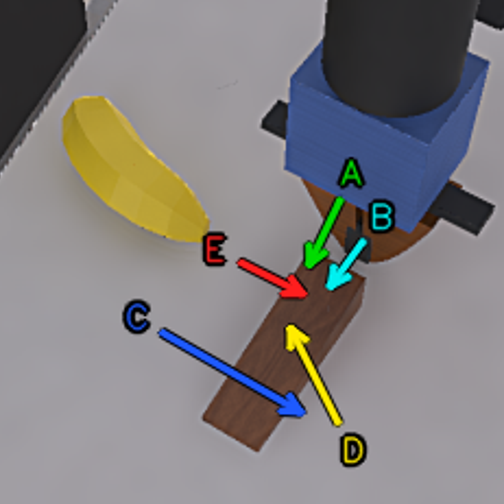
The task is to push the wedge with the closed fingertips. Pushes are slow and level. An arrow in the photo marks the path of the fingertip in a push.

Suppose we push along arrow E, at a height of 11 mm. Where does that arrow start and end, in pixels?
From (241, 262) to (302, 293)

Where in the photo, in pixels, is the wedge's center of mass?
(297, 333)

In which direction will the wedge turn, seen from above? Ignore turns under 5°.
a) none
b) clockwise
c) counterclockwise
b
